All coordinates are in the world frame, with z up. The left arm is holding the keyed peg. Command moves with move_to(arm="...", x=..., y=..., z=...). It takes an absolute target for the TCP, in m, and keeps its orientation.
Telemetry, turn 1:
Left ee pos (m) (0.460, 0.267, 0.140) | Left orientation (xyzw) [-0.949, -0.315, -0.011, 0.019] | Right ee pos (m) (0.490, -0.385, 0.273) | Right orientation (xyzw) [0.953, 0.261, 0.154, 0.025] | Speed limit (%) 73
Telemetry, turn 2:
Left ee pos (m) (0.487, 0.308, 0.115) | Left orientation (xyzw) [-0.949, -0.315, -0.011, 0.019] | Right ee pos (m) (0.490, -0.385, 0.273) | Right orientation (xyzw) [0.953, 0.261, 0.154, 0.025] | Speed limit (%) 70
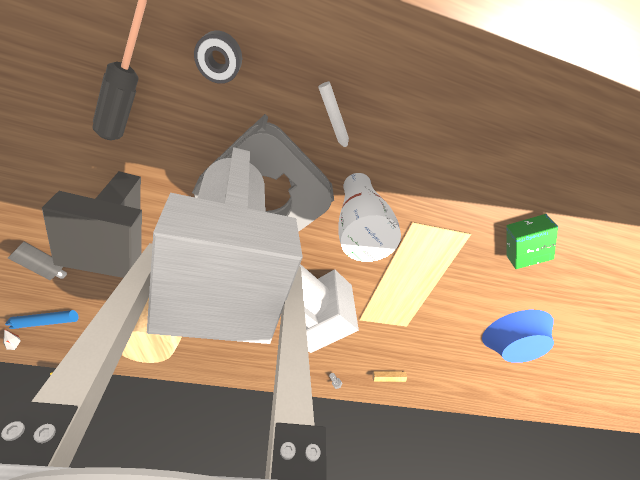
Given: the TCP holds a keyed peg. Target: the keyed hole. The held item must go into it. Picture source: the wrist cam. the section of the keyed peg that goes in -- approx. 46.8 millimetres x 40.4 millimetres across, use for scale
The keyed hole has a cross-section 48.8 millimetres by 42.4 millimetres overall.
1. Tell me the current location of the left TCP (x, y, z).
(0.487, 0.308, 0.115)

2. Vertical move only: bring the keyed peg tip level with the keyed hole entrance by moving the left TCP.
move_to(arm="left", x=0.487, y=0.308, z=0.104)
